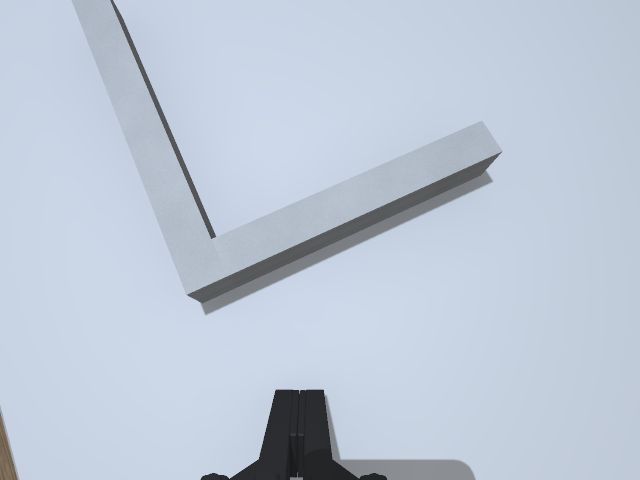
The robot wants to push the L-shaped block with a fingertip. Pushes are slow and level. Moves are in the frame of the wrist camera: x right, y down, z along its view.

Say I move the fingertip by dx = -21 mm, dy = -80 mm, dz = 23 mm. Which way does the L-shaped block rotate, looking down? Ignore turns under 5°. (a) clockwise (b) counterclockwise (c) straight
c

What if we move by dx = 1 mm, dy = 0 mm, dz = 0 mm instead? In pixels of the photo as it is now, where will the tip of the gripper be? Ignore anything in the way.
(302, 409)
